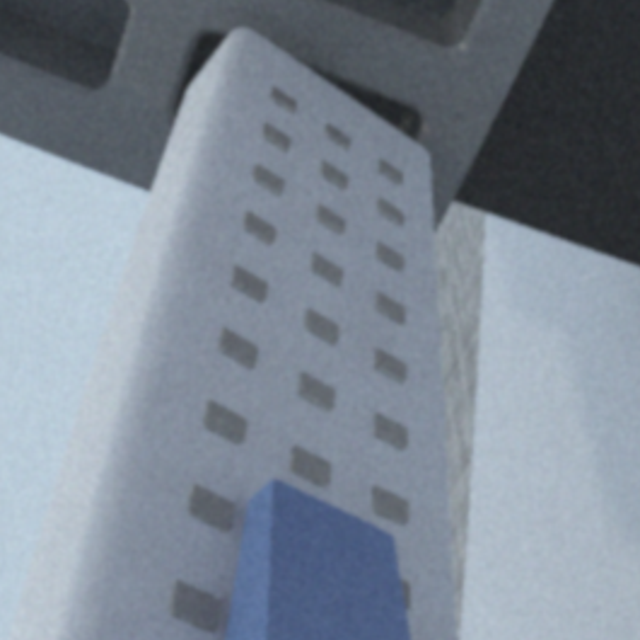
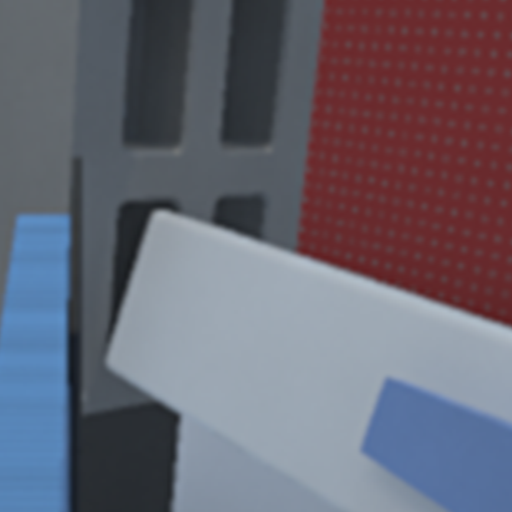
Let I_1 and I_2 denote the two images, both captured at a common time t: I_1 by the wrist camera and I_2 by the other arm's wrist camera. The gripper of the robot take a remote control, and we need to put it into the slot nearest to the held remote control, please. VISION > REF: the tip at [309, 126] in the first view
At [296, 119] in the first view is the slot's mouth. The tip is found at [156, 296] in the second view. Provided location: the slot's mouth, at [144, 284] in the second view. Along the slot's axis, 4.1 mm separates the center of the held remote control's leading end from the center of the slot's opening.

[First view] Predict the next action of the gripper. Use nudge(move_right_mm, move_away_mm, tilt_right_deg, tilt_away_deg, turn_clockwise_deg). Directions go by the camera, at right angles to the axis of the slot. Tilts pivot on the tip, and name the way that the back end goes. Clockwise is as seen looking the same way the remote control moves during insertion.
nudge(-2.6, 0.7, 0, -5, -15)

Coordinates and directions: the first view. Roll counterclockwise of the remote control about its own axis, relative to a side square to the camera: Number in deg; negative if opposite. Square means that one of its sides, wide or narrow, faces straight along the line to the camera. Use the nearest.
-29
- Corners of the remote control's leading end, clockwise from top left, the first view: [240, 20], [436, 155], [372, 221], [181, 96]
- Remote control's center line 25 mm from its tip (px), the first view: [299, 202]
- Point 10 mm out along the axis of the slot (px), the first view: [292, 142]
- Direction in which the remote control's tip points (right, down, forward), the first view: [-0.01, -0.47, 0.88]
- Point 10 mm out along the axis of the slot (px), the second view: [167, 292]
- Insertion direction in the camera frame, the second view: [-0.58, -0.25, 0.77]
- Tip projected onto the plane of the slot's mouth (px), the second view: [147, 292]
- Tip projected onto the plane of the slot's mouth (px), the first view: [310, 117]
